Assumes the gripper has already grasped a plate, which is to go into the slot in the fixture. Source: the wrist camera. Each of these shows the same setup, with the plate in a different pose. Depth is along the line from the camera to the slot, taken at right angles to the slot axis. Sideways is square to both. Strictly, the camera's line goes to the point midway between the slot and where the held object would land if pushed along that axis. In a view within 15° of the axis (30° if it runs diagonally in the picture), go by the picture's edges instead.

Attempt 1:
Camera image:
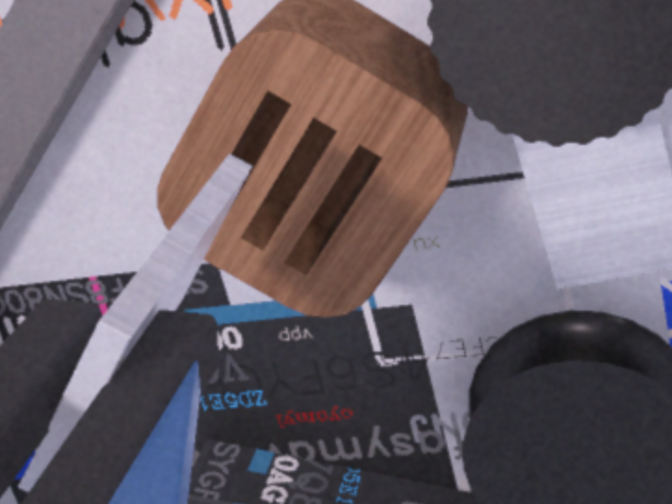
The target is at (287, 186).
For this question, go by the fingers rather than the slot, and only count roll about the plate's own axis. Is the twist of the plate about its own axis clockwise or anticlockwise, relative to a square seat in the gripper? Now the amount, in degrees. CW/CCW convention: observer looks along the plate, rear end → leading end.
27.1° clockwise
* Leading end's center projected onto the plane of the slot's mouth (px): (248, 168)
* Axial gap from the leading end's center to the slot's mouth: 20.8 mm

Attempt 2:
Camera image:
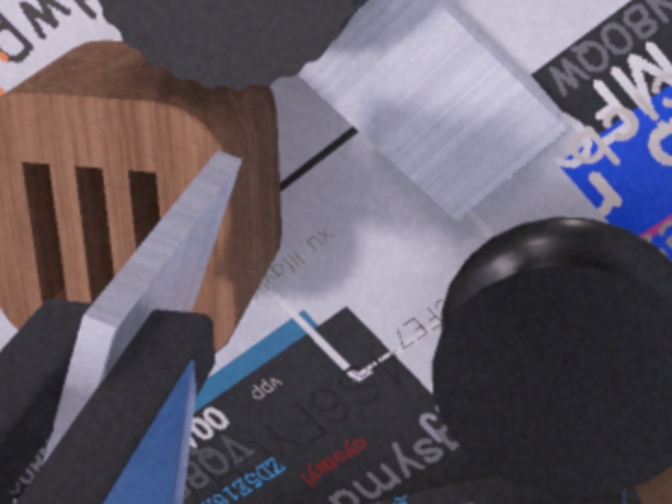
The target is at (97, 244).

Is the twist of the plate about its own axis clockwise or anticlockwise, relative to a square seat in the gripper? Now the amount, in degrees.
19.1° clockwise
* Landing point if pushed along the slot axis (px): (221, 207)
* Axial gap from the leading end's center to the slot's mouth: 6.8 mm

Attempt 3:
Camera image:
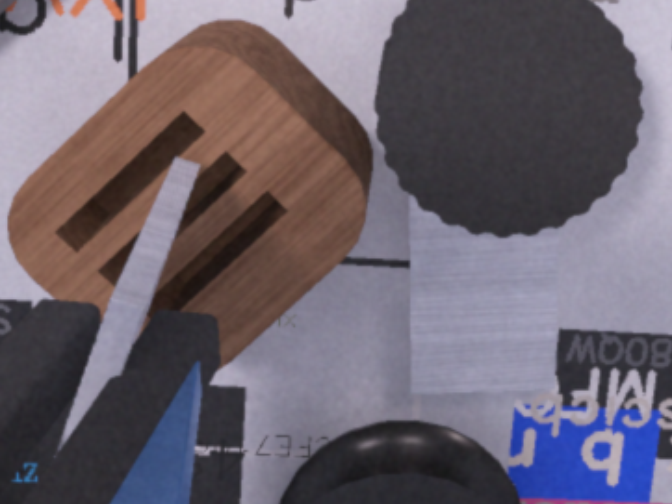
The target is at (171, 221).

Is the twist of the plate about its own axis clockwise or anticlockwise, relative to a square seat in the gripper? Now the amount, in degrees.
19.9° clockwise
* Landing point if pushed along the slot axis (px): (164, 232)
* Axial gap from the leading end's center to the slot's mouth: 2.6 mm

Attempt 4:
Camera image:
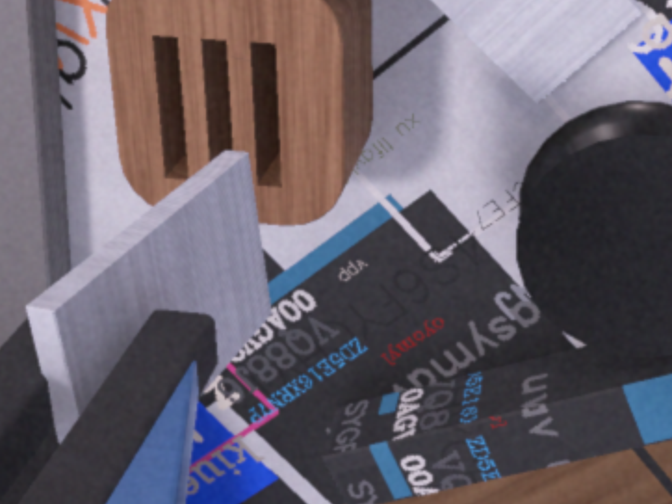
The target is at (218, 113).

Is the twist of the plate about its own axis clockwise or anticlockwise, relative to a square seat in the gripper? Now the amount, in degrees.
5.4° anticlockwise
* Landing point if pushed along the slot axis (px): (303, 147)
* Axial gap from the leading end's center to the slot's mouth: 30.9 mm

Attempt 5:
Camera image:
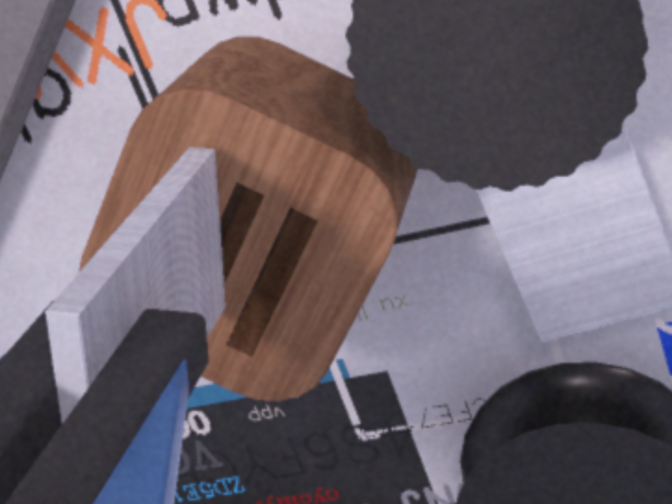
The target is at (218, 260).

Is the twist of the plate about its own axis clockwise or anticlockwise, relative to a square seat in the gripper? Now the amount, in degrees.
0.0°
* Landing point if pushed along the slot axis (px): (210, 226)
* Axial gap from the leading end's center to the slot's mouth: 0.7 mm

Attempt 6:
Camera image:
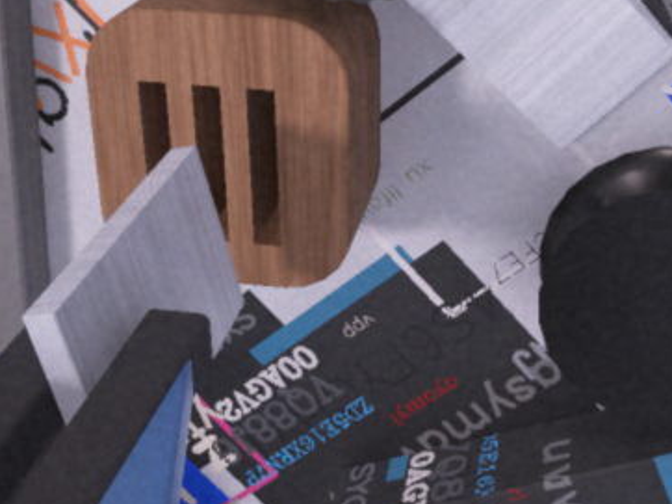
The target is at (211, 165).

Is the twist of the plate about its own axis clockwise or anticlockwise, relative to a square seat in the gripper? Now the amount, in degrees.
12.4° anticlockwise
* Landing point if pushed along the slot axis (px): (236, 189)
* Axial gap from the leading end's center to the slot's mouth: 12.3 mm
